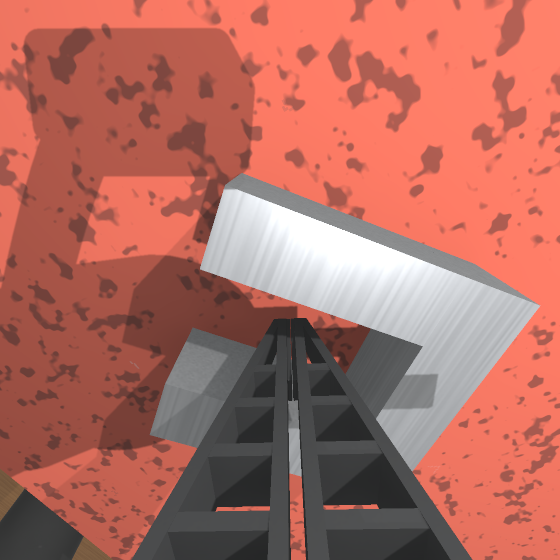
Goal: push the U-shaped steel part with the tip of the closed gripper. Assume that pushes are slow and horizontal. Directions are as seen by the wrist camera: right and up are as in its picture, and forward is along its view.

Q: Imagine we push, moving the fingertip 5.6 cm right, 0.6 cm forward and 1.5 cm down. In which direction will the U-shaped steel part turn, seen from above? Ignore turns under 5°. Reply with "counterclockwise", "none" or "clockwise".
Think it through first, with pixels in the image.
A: The push goes from (290, 327) to (440, 366).
In the image, it goes mostly right.
The center of mass is at (335, 350). Projected to the push's height, it's at (333, 341).
The push's line passes through the center of mass.
Pushing right, through the center of mass, slides it with almost no turn.
Answer: none

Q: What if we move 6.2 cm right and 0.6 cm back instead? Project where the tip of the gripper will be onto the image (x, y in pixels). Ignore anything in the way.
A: (473, 329)

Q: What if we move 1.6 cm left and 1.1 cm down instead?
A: (246, 359)

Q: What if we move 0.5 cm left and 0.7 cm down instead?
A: (276, 346)

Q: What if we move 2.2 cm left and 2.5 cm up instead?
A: (228, 256)

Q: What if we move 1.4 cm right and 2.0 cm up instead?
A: (331, 272)
